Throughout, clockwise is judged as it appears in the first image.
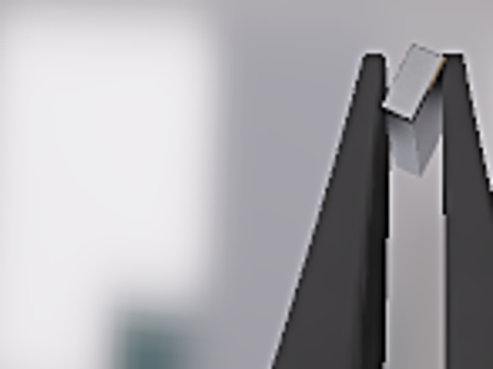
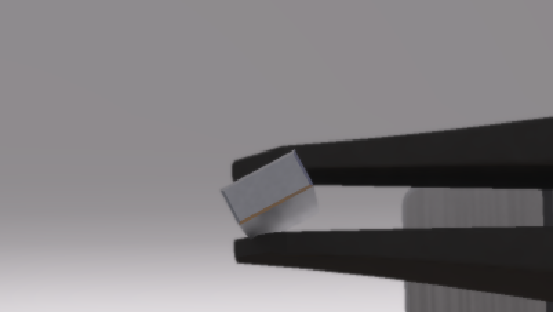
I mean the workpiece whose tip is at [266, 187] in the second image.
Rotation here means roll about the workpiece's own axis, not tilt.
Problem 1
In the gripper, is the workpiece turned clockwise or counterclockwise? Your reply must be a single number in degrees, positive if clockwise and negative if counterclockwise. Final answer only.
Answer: 26
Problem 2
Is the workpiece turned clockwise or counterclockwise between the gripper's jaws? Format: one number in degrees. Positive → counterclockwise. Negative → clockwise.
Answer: -26
